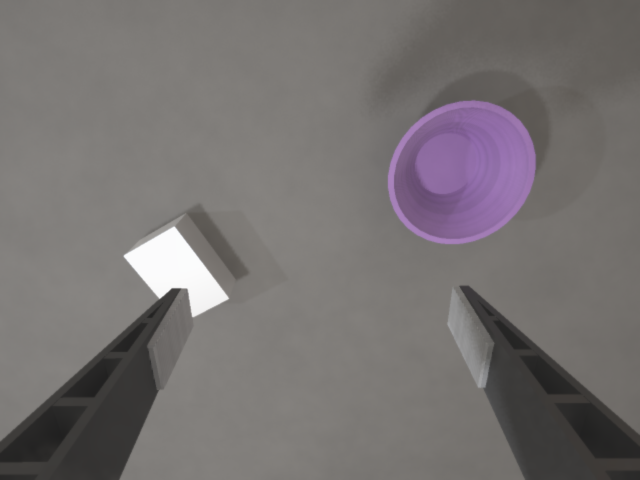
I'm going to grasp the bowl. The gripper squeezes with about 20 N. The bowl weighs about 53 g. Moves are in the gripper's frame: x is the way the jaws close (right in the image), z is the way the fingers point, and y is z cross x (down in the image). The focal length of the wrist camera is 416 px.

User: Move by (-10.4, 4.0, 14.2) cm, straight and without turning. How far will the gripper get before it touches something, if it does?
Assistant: All the way
